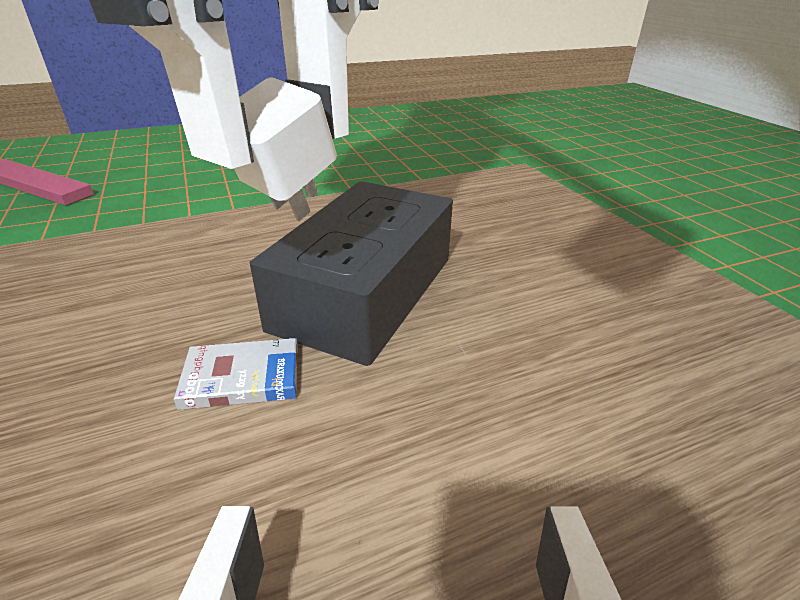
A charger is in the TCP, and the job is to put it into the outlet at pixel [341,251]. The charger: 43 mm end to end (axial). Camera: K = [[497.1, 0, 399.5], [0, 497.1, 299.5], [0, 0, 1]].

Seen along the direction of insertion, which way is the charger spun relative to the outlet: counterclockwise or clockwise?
It's spun clockwise.
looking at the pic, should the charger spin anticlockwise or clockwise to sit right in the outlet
anticlockwise
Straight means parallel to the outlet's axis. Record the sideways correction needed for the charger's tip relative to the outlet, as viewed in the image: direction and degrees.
Left, 11°
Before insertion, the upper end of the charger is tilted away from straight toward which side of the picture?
Left
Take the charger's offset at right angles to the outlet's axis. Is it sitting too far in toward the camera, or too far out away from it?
Too far in toward the camera
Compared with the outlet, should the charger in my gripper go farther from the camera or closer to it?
It should go farther from the camera.
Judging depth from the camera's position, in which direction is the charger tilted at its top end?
Toward the camera's position
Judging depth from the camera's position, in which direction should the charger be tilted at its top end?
Away from the camera's position
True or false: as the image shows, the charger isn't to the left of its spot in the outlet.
False
